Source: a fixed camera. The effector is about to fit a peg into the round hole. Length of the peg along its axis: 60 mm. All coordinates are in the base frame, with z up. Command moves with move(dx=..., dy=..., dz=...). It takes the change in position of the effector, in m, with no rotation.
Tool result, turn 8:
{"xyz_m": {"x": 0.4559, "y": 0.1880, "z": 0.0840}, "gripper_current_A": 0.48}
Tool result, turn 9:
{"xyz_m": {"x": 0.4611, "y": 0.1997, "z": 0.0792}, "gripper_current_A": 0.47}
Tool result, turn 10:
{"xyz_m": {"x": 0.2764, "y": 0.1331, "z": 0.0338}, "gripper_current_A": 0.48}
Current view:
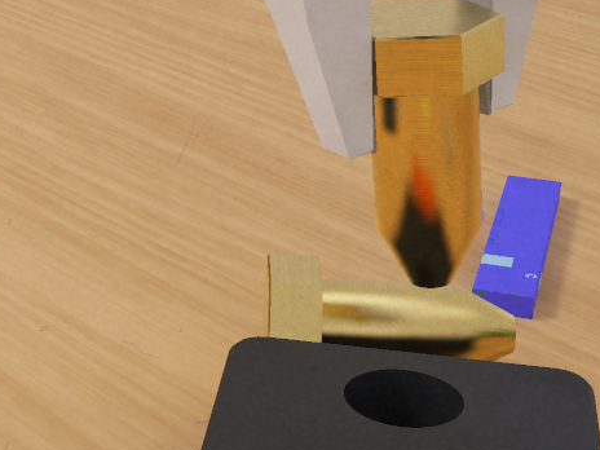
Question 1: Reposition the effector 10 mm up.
move(dx=0.0000, dy=0.0000, dz=0.0100)

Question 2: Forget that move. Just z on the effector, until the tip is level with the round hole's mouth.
move(dx=0.0000, dy=0.0000, dz=-0.0236)
